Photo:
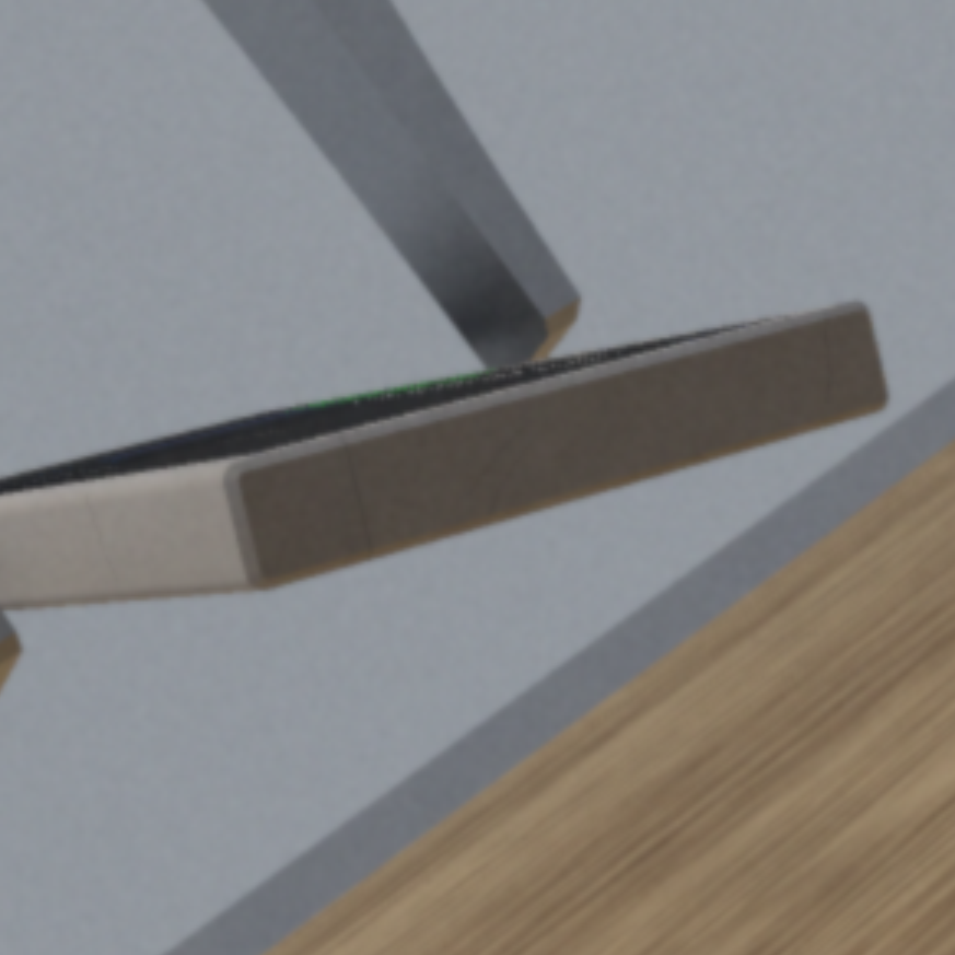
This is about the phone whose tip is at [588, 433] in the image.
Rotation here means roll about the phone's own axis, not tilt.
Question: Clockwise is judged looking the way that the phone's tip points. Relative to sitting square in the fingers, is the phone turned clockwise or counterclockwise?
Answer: Counterclockwise
